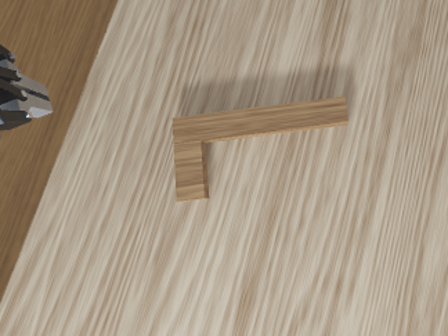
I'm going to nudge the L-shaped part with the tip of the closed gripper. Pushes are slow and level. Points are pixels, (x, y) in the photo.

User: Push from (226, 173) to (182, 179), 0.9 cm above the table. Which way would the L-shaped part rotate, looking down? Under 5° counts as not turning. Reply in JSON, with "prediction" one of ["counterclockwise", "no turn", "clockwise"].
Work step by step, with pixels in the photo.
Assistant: In the photo, it goes mostly left.
The center of mass is at (245, 133).
The push's line passes below the center of mass.
Pushing left, below the center of mass, turns it clockwise.
Answer: {"prediction": "clockwise"}
